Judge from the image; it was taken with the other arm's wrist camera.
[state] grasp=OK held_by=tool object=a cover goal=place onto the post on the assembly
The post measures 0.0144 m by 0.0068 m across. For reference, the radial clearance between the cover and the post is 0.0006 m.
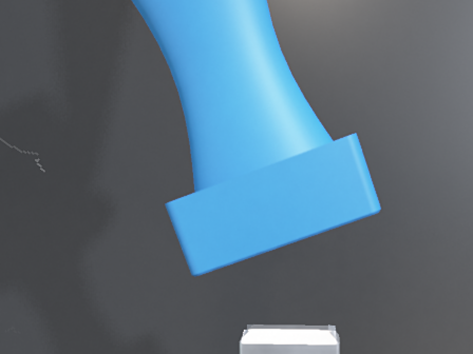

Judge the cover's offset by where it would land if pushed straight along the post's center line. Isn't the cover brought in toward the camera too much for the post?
Yes

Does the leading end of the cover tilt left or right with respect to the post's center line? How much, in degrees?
19 degrees right

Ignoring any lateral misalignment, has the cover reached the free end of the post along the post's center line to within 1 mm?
No

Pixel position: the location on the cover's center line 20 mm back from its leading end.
(238, 99)

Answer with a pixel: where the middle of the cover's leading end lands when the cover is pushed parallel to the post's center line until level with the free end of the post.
(287, 331)

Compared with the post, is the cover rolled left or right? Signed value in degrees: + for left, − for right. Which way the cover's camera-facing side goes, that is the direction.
0

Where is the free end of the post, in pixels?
(290, 327)

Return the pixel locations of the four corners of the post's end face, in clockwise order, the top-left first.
(247, 323), (334, 324), (335, 332), (243, 330)

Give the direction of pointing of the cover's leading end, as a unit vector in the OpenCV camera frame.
[0.34, 0.93, 0.16]

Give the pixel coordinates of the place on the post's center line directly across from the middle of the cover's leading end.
(290, 237)

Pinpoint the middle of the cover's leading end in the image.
(287, 238)

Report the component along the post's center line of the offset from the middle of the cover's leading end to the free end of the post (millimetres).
13

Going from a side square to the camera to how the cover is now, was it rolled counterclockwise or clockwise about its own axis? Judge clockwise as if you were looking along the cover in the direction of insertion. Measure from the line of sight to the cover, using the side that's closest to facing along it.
Clockwise
